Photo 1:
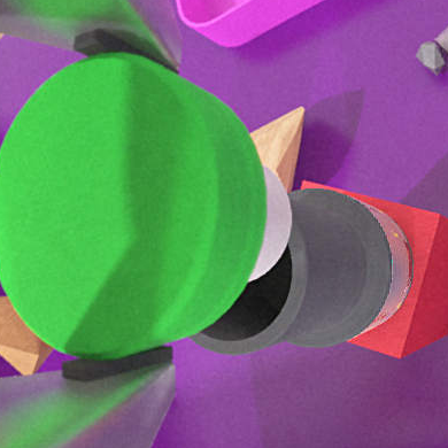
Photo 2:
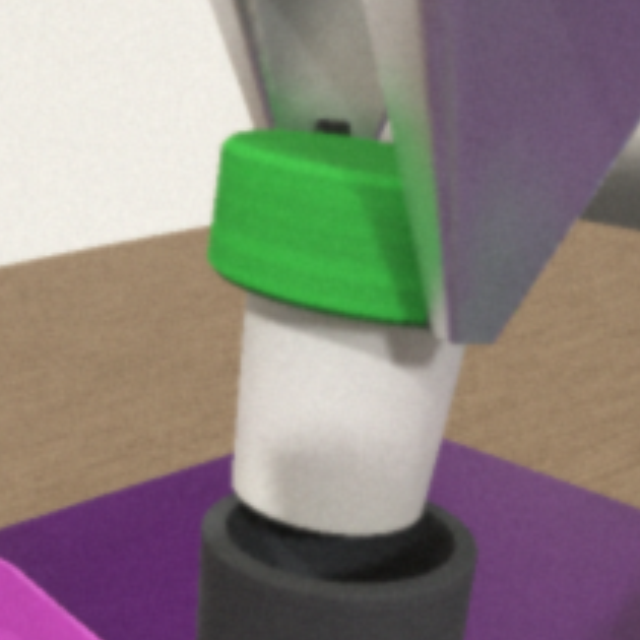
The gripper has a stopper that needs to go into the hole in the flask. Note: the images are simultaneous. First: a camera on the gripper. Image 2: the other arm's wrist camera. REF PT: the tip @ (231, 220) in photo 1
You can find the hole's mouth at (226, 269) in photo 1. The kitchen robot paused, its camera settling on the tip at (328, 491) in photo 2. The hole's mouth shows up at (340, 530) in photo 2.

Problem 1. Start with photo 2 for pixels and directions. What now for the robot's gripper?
Swing the stopper's tail end 4° left, pivoting on its tip. Move the stopper 2 mm right and 9 mm to the near side. Then slide it straight in.
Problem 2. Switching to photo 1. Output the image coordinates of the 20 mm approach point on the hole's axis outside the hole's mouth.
(163, 270)
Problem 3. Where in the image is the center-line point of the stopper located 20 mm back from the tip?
(174, 213)
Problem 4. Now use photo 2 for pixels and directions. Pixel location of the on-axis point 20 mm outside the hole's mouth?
(357, 367)
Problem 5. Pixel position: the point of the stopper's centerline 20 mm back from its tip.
(353, 338)
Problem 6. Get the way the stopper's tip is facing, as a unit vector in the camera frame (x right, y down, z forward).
[-0.14, 0.90, 0.41]
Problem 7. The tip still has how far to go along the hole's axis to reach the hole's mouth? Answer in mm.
1 mm
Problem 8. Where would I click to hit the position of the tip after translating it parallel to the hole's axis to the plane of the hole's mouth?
(327, 498)
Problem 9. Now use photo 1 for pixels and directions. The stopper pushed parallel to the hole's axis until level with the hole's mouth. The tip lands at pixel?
(233, 220)
